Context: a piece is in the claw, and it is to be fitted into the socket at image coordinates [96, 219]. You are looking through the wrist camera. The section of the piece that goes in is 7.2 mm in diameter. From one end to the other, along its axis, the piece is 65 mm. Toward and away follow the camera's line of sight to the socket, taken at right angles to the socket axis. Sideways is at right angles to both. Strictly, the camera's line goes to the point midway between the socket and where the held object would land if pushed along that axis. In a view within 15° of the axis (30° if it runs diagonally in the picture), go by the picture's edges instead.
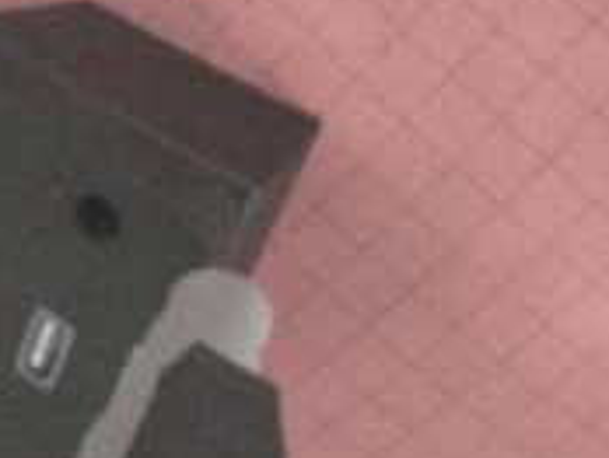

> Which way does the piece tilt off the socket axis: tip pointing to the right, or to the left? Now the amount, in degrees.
left, 8°

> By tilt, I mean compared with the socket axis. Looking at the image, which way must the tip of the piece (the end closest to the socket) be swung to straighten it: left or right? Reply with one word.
right

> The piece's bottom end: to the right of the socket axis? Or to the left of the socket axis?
right

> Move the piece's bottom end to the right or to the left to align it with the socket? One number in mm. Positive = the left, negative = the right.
19.0
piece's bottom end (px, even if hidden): (230, 290)
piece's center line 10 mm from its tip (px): (212, 330)
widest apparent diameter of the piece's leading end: 42 px
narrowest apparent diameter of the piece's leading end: 33 px
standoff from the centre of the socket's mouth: 2.0 mm
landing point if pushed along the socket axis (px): (234, 284)
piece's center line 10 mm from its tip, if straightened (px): (204, 322)
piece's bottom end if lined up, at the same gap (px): (90, 223)
